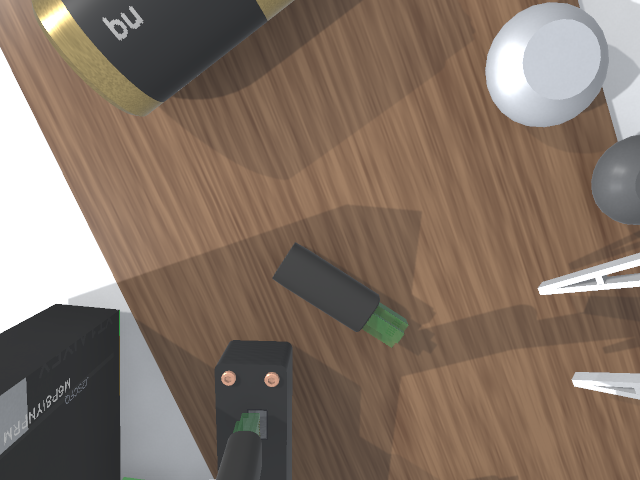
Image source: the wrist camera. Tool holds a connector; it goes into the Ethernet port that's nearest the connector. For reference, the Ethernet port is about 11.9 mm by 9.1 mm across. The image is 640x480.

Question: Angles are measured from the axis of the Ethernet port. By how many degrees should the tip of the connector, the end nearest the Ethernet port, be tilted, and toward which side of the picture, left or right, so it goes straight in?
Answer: 2° to the right
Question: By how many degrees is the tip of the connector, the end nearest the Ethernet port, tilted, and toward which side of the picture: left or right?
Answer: 2° to the left
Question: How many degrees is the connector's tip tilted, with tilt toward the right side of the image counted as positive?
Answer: -2°
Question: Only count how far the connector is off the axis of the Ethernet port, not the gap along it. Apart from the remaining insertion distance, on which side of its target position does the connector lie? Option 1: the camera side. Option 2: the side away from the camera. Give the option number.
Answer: 1
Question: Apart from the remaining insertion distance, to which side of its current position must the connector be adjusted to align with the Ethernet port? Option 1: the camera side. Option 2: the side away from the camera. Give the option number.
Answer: 2
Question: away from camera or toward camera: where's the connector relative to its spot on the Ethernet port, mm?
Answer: toward camera, 0.8 mm
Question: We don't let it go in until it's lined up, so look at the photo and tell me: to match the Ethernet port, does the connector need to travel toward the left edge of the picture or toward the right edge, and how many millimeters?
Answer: Toward the right edge, 2.0 mm
